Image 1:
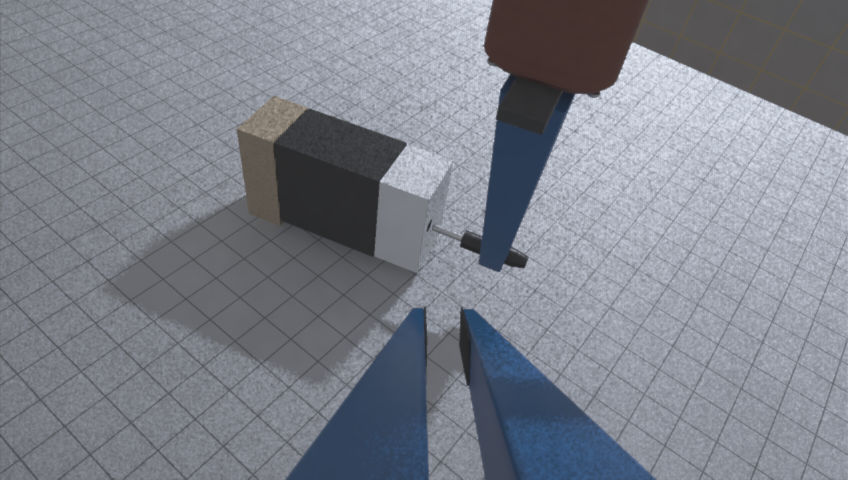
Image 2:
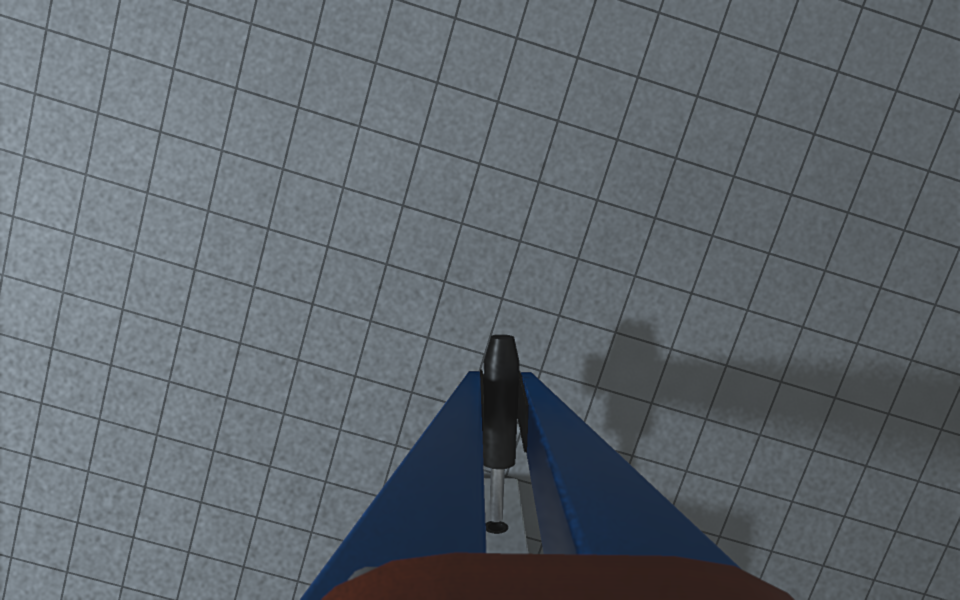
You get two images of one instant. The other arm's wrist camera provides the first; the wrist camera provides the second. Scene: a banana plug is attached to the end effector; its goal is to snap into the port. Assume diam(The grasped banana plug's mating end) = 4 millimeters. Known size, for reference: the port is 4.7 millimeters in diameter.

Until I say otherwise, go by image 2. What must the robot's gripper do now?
It's lined up and straight, so slide it straight in.
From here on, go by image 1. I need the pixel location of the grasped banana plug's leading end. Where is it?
[432, 226]
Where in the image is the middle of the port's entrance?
[429, 225]
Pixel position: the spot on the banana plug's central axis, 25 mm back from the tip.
[475, 243]
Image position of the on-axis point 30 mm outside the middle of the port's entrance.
[480, 244]
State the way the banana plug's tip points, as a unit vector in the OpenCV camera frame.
[-0.91, -0.36, 0.19]
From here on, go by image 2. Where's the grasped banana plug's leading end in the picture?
[495, 520]
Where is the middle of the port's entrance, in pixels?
[495, 527]
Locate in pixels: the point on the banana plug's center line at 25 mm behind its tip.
[498, 438]
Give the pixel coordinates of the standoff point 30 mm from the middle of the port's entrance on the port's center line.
[498, 428]
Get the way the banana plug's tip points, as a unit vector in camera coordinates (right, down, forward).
[-0.03, 0.99, 0.17]
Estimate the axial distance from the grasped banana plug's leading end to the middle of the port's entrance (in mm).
2.2
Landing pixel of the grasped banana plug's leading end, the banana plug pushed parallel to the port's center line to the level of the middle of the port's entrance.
[495, 527]
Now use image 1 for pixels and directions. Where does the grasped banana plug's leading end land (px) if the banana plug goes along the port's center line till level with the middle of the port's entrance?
[429, 225]
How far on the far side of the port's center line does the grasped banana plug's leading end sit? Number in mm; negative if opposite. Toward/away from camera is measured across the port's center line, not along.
0.0
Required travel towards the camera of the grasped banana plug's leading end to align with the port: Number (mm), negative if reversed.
0.0
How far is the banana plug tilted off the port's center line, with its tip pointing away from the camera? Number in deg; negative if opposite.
0
